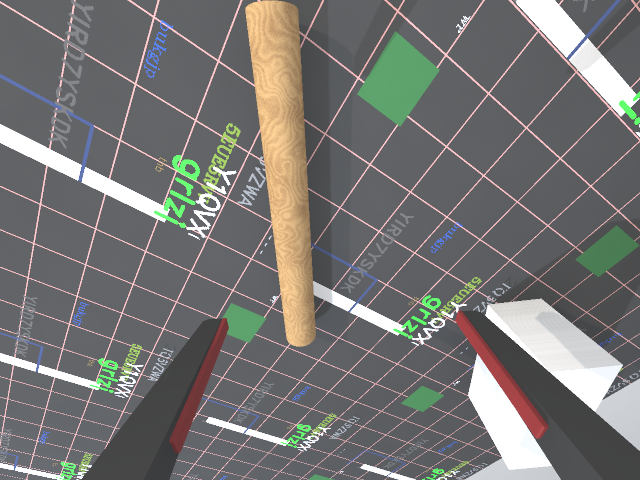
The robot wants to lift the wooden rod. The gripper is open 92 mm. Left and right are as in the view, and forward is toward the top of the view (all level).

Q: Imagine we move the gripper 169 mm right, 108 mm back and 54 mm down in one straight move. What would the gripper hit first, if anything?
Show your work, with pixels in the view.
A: Path of the gripper's tip: (342, 318) to (542, 369)
Height above the table: 74 mm to 20 mm
After 104 mm, a finger hits the block at (582, 369).
Answer: The block
